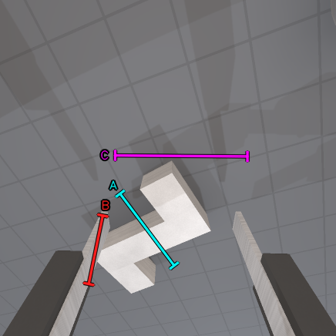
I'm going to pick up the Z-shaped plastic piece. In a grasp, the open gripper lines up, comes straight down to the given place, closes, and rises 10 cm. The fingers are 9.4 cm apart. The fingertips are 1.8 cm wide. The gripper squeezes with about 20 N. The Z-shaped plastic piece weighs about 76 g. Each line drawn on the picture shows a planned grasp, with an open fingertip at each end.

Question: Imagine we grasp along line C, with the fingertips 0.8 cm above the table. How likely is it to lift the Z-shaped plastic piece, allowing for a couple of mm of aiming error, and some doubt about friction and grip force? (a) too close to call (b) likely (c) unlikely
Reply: c
